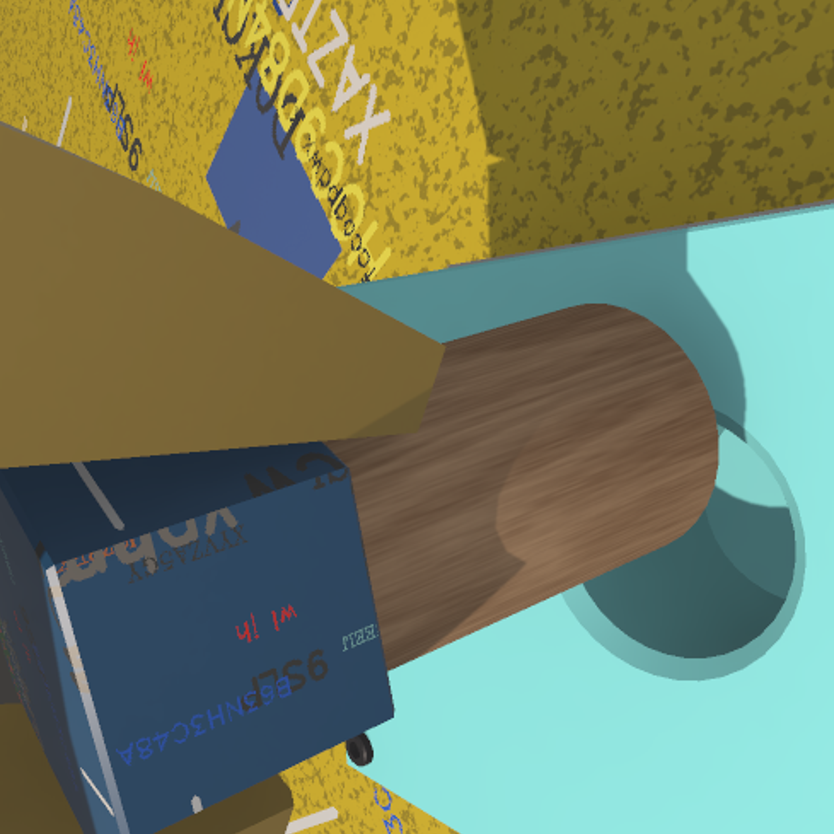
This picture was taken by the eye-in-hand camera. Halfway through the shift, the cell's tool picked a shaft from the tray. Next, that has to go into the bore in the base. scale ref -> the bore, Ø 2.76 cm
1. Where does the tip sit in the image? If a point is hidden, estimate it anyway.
(614, 426)

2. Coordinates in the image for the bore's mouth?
(655, 538)

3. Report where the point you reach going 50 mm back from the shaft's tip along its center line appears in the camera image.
(205, 575)

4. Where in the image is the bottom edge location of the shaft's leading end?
(650, 527)

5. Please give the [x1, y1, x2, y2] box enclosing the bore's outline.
[555, 414, 783, 661]

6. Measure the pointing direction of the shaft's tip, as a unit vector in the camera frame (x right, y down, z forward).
[0.87, -0.30, 0.39]

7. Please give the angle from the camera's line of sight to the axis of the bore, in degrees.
37 degrees

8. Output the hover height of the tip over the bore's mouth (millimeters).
3.0 mm

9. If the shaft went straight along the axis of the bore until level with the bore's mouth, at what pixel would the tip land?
(632, 423)

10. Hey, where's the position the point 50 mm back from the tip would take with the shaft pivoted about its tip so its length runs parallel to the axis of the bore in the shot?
(207, 492)

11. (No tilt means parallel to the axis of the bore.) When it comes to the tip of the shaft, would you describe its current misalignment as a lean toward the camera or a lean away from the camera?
Toward

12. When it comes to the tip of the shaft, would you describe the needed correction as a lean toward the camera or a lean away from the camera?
Away

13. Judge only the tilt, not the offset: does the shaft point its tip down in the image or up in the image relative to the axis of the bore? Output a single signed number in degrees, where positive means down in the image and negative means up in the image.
-8

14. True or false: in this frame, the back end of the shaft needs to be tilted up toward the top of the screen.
True
